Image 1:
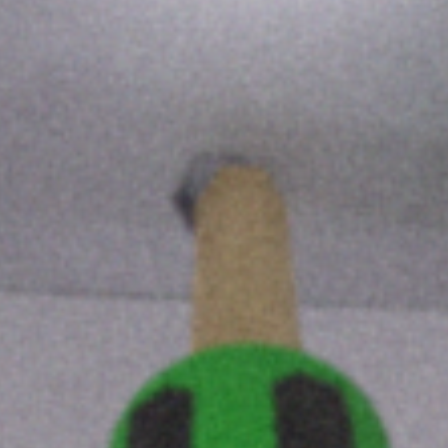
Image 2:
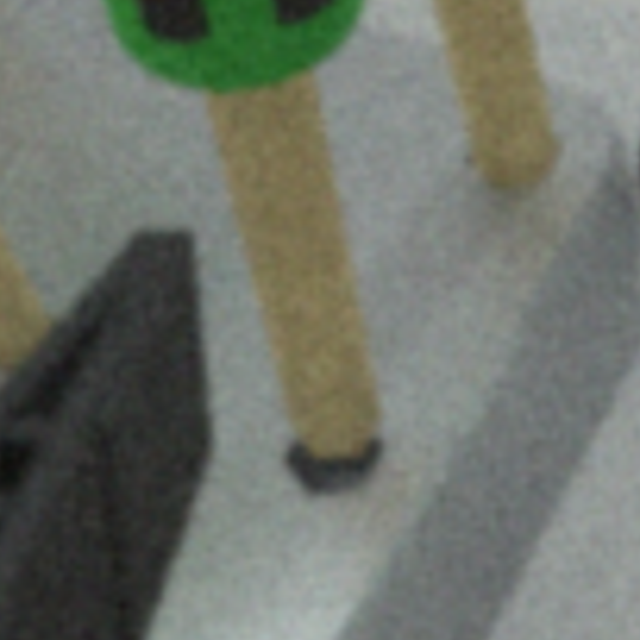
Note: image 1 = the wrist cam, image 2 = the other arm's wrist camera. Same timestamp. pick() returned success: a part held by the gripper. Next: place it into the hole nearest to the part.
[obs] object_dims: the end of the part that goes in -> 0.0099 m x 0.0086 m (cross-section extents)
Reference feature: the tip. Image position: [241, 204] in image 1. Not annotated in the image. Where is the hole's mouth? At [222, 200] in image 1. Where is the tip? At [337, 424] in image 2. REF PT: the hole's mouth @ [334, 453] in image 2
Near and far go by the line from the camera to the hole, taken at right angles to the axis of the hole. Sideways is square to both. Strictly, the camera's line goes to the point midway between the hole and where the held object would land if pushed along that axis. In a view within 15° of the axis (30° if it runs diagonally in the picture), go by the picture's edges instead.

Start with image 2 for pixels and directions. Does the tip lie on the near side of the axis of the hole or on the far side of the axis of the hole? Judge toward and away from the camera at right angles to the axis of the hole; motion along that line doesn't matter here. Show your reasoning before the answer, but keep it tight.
Image 2: tip at [337, 424], hole at [334, 453]
Image 1: tip at [241, 204], hole at [222, 200]
Let g be the gap along the axis, d the offset away from image 2's camera, and s the offset to the right in image 2
s ≈ 1.4 mm
In image 2 it looks 2.8 mm out along the axis: 0.54 g + 0.84 d = 2.8
In image 1 it looks 0.0 mm out along the axis: 0.21 g - 0.8 d + 0.56 s = 0.0
Solving: g = 2.6 mm, d = 1.7 mm
Answer: Far side

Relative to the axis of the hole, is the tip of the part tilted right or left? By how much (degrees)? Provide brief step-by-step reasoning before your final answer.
Tip at [337, 424]
50 mm back along its center line: [271, 135]
If it were straight, that would be at [224, 139]
The difference has a component of 44.7 px right
At about 11.26 px/mm, that's 44.7 / 11.26 = 4.0 mm
Its back end leans asin(4.0 / 50) = 5° that way, so its tip points left
Answer: Left, 5°

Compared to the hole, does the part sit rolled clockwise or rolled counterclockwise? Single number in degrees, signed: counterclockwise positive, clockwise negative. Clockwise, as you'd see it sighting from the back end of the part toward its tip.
1

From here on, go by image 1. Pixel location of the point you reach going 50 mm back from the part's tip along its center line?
[246, 378]

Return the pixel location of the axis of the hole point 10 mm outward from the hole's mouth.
[218, 221]

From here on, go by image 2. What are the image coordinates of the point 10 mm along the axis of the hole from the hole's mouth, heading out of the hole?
[315, 405]

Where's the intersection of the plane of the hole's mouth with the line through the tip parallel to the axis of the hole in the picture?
[342, 436]

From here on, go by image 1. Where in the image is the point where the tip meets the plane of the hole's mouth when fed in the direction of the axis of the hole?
[242, 199]
